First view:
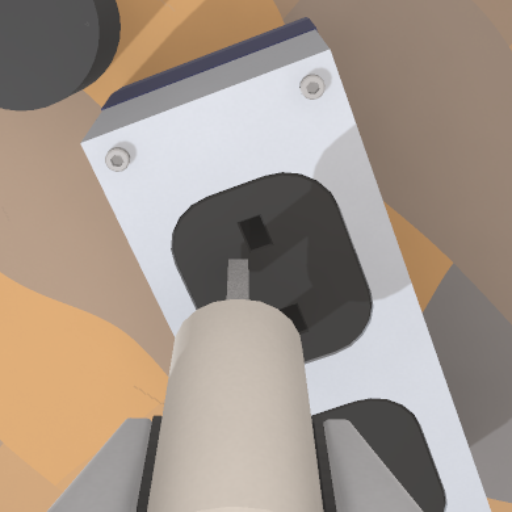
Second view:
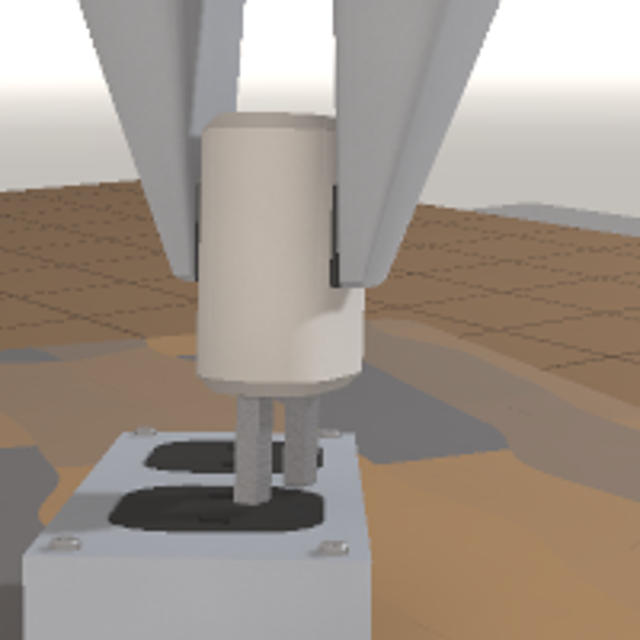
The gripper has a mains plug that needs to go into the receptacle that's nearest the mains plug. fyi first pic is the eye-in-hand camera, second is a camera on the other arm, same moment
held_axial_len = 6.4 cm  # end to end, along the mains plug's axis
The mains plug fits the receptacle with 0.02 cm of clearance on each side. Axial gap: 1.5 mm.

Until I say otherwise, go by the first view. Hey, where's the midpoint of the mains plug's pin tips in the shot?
(239, 317)
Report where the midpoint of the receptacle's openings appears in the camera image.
(274, 278)
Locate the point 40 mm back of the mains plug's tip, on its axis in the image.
(237, 476)
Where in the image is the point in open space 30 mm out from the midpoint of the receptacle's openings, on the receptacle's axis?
(285, 374)
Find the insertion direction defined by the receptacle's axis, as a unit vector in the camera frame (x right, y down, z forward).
[-0.02, -0.29, 0.96]
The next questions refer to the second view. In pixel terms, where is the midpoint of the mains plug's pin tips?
(276, 493)
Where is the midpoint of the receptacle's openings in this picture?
(218, 507)
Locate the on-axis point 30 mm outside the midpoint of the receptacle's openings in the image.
(218, 330)
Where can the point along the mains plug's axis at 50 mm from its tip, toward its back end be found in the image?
(285, 200)
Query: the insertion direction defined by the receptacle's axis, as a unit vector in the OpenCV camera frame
[0.00, 0.99, 0.11]
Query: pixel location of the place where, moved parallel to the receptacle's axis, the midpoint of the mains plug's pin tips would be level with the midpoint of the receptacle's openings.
(276, 502)
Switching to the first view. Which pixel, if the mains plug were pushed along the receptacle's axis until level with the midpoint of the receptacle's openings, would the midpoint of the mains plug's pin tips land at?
(239, 313)
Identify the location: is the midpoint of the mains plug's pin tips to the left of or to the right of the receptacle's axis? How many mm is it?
left, 7.7 mm
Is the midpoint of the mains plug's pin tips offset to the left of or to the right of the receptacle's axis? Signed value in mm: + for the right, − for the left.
-7.7
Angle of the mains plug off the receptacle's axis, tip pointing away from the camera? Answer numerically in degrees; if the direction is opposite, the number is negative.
-1
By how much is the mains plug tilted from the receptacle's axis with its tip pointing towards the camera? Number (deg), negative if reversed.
1
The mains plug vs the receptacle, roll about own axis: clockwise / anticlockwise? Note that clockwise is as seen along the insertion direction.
clockwise
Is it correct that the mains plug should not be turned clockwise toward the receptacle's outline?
Yes
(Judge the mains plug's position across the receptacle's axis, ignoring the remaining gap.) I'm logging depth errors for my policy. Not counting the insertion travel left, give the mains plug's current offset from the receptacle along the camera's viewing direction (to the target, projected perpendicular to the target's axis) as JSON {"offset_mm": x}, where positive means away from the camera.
{"offset_mm": 7.8}
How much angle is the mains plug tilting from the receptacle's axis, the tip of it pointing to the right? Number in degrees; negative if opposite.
1
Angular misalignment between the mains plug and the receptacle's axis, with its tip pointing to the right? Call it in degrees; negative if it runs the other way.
1
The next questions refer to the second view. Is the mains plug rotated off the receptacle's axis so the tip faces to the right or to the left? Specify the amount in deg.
left, 1°
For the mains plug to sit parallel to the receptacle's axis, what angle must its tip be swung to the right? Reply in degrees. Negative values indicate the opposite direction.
1
